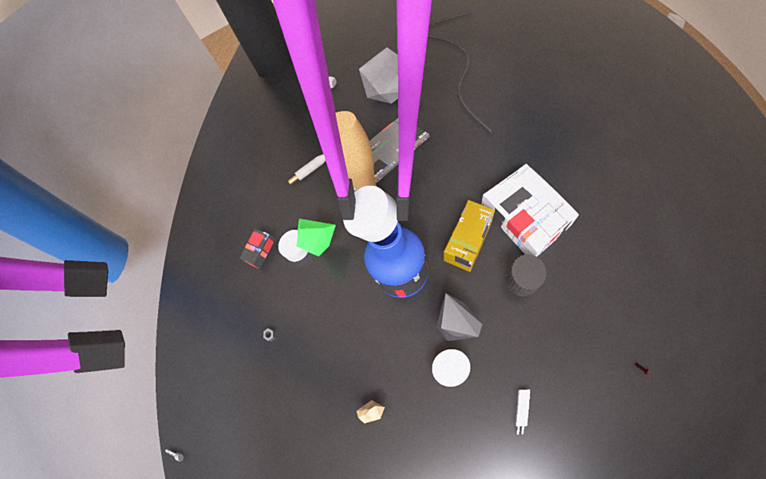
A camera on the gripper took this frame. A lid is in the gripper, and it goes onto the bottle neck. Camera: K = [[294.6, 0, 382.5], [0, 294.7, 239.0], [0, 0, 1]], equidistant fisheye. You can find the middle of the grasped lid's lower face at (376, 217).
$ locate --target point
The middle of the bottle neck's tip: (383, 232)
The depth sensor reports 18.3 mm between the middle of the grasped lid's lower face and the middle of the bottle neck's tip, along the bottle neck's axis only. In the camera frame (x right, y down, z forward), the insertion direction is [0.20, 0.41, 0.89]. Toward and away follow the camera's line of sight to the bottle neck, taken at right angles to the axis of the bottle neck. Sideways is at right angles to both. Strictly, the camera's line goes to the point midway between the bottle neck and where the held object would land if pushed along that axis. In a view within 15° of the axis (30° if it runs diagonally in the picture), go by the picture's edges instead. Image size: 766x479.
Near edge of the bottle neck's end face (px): (390, 246)
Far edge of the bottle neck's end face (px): (377, 218)
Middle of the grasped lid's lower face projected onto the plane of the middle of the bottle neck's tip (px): (383, 232)
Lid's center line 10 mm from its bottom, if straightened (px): (372, 207)

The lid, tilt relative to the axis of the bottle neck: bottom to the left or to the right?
Right
